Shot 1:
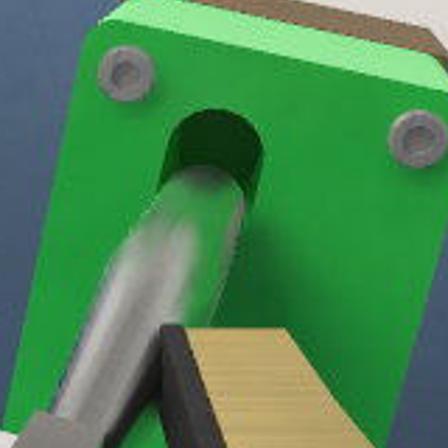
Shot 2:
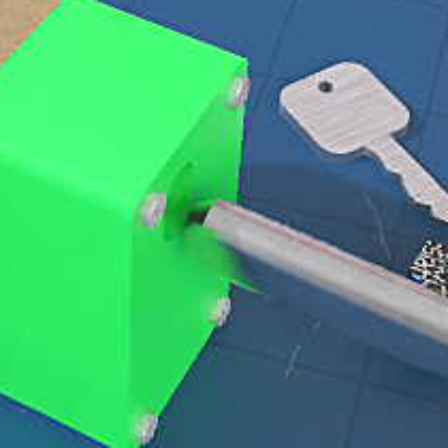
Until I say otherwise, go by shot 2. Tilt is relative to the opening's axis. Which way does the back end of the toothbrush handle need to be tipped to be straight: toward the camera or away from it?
The back end needs to be tipped away from the camera.

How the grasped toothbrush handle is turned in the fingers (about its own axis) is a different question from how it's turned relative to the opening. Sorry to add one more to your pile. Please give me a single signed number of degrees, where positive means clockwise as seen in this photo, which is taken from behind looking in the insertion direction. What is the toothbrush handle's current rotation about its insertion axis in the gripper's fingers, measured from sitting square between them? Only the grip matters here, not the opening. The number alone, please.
13

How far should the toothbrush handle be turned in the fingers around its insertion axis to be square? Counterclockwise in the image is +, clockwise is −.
13°

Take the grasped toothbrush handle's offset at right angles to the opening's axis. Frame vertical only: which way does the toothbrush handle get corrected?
Toward the top

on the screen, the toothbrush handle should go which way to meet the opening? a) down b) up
b

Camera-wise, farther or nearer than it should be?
Farther
